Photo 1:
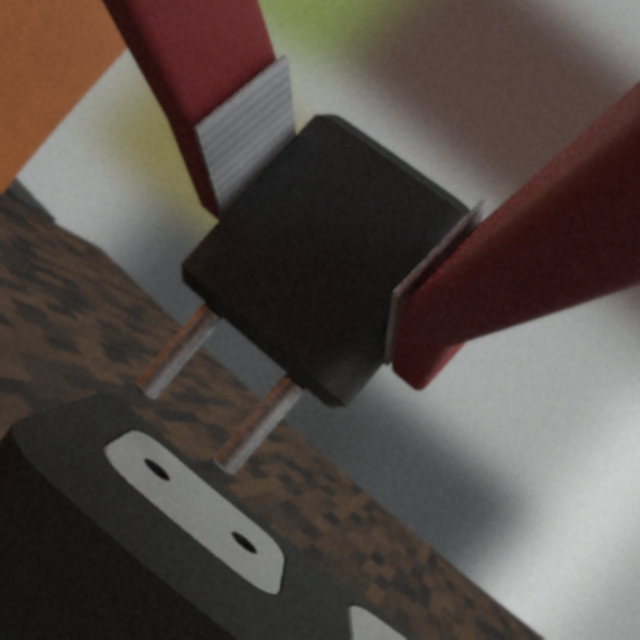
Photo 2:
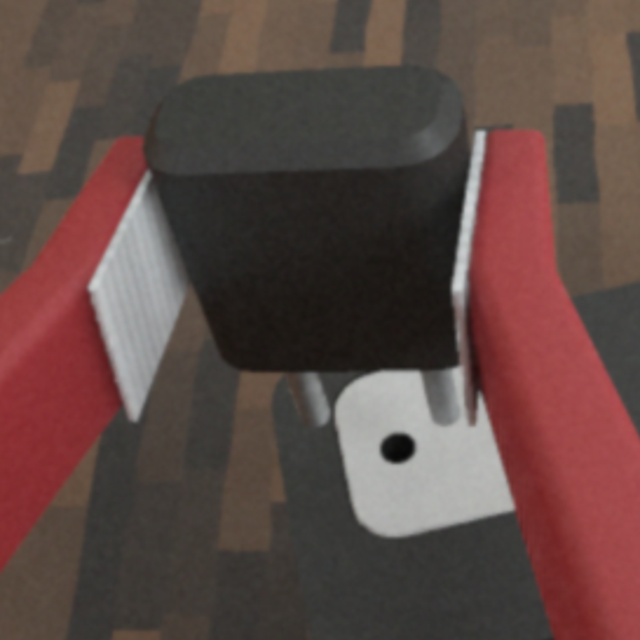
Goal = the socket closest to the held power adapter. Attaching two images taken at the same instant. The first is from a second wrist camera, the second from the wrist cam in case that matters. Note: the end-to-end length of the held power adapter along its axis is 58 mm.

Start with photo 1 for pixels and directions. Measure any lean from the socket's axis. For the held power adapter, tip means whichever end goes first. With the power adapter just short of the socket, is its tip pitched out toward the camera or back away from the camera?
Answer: Out toward the camera

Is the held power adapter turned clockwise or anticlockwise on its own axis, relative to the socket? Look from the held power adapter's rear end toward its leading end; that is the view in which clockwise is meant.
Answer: clockwise

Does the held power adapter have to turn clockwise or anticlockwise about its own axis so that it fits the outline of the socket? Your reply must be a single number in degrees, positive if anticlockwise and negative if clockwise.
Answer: +16

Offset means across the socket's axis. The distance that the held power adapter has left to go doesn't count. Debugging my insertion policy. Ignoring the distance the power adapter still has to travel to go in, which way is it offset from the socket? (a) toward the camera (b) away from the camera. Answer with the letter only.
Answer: b

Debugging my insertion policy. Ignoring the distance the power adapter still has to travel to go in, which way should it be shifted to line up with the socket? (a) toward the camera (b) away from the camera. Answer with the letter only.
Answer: a
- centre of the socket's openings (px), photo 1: [200, 506]
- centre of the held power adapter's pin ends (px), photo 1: [181, 429]
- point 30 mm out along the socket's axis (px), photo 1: [316, 373]
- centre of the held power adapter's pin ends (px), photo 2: [380, 416]
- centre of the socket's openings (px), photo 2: [460, 433]
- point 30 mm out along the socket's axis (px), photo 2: [436, 312]
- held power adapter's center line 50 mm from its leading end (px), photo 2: [309, 157]
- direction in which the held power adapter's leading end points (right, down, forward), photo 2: [0.03, 0.72, 0.70]
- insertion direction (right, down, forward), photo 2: [0.01, 0.66, 0.75]
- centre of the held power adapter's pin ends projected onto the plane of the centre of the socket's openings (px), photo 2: [388, 445]
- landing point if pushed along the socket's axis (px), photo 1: [152, 463]
